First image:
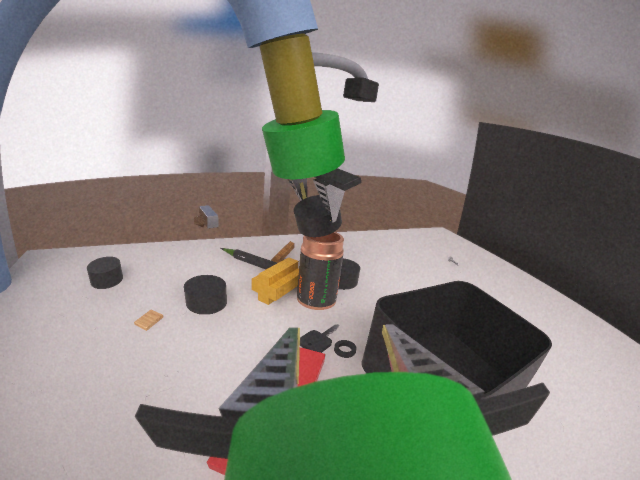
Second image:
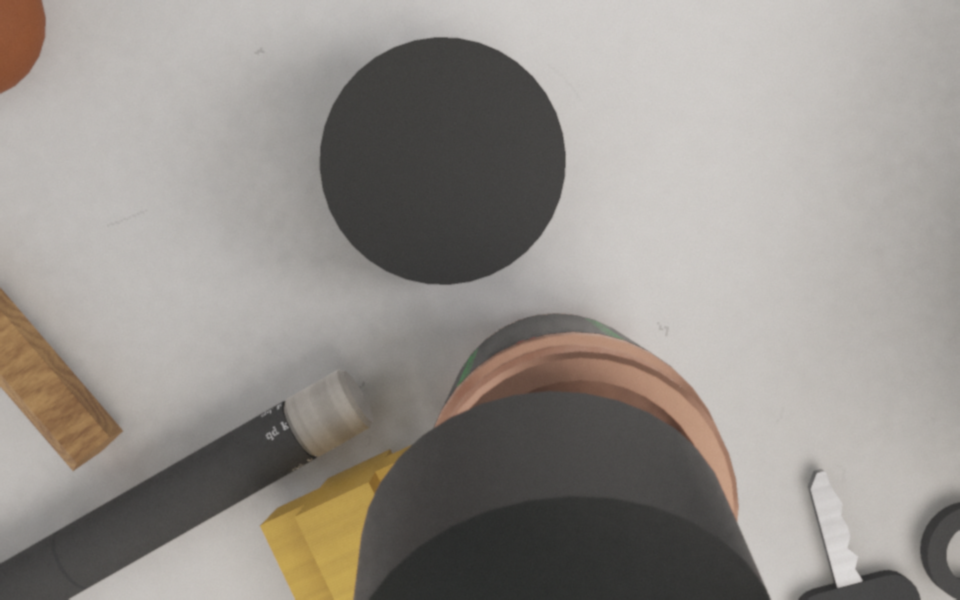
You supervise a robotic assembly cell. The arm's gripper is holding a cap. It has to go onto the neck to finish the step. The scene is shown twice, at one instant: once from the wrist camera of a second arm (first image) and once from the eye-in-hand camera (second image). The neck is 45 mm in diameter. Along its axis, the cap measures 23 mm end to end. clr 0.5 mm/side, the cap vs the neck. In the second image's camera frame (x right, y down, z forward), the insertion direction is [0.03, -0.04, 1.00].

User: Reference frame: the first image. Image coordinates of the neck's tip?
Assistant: [323, 236]

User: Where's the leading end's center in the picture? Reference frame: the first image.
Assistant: [319, 224]

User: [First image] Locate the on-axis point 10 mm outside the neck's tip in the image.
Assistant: [324, 227]

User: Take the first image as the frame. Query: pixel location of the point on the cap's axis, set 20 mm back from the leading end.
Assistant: [316, 208]

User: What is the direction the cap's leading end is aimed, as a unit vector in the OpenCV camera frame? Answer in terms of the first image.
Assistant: [0.16, 0.80, 0.58]

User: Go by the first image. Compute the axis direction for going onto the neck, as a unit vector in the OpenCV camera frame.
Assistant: [-0.10, 0.93, 0.37]

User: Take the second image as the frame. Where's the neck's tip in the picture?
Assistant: [581, 508]

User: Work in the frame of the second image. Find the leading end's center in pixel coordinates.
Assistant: [547, 555]

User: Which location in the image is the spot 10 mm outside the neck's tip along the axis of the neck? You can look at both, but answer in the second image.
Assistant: [586, 526]

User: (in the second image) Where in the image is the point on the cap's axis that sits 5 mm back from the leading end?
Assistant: [550, 579]

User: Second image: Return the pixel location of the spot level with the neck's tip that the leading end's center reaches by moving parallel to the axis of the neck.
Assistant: [544, 531]

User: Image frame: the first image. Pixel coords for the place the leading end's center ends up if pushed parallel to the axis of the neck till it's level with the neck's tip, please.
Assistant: [318, 234]

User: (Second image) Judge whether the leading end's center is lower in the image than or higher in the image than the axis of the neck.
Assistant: Lower

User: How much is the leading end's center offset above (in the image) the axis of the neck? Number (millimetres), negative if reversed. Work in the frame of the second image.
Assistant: -3

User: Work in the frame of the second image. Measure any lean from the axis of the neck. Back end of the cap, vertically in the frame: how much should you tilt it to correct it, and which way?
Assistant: 21°, up

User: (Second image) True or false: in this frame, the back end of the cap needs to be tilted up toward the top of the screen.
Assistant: True

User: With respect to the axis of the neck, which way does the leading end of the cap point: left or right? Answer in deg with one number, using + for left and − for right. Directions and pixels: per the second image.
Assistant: +3

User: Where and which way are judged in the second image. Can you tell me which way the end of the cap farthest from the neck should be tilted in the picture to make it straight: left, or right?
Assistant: Left
